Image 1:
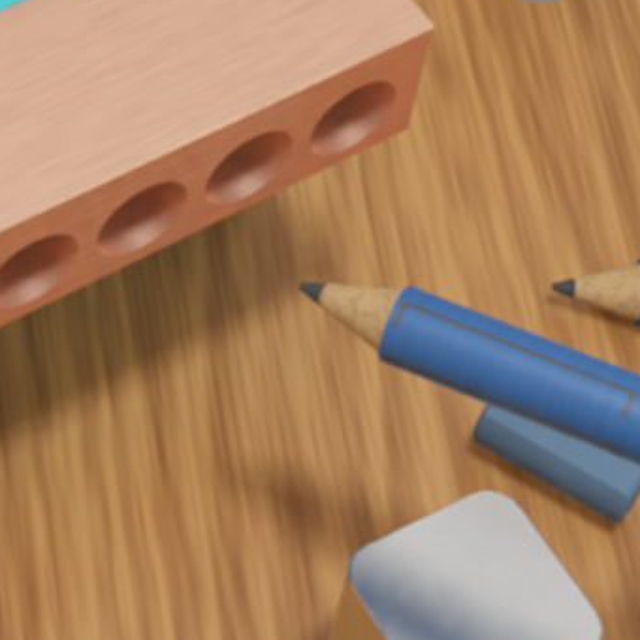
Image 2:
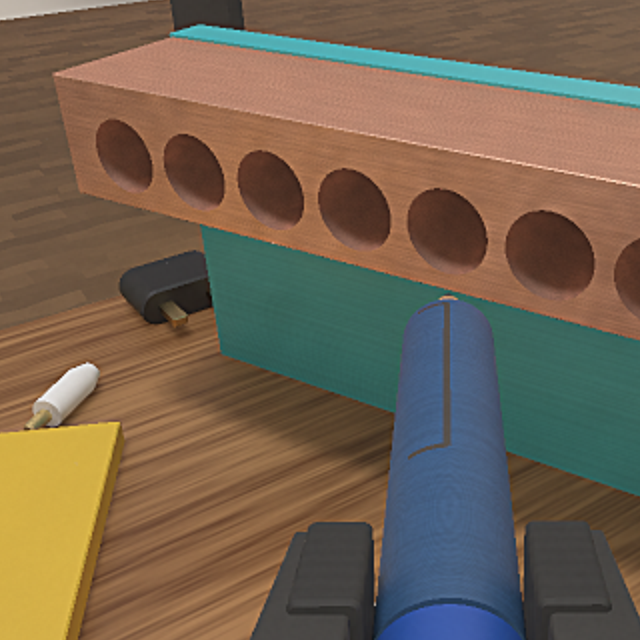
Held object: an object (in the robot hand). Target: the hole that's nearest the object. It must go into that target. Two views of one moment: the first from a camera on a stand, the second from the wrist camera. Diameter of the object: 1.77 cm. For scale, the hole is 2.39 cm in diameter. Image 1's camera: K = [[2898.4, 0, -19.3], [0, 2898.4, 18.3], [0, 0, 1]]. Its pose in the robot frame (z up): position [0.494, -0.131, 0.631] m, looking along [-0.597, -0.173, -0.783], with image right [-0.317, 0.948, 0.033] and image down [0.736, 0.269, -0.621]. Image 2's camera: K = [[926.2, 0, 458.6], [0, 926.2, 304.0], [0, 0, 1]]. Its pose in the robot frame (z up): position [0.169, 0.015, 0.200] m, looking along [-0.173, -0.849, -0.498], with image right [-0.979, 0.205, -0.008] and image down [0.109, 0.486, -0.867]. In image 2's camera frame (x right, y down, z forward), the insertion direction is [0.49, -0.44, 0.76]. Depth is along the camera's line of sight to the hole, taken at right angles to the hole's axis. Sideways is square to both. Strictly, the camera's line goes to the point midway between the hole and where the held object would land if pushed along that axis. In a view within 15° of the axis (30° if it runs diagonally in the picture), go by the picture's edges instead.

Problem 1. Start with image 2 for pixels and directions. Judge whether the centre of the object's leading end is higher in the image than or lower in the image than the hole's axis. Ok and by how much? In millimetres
Higher, 8.8 mm

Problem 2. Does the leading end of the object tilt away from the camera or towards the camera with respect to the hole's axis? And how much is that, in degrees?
Away, 26°

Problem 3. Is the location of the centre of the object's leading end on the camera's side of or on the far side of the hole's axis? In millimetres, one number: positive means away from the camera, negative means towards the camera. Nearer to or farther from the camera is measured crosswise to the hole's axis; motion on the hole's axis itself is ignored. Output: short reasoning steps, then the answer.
Image 2: leading end at x=448, y=296, hole at x=548, y=256
Image 1: leading end at x=300, y=285, hole at x=248, y=167
Let g be the gap along the axis, d the offset away from image 2's camera, and s the offset downward in image 2
s ≈ -8.8 mm
In image 2 it looks 21.8 mm out along the axis: 0.57 g + 0.82 d + 0.03 s = 21.8
In image 1 it looks 27.1 mm out along the axis: 0.9 g + 0.18 d + 0.4 s = 27.1
Solving: g = 33.3 mm, d = 3.8 mm
Answer: +3.8
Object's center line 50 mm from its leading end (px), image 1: x=514, y=370
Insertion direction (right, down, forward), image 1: [-0.51, -0.69, 0.52]
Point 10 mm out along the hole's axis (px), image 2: x=531, y=273
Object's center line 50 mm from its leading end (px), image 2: x=448, y=409
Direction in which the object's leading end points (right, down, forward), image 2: [-0.01, -0.39, 0.92]
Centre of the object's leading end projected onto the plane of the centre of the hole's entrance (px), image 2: x=515, y=238
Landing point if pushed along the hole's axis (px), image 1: x=216, y=176
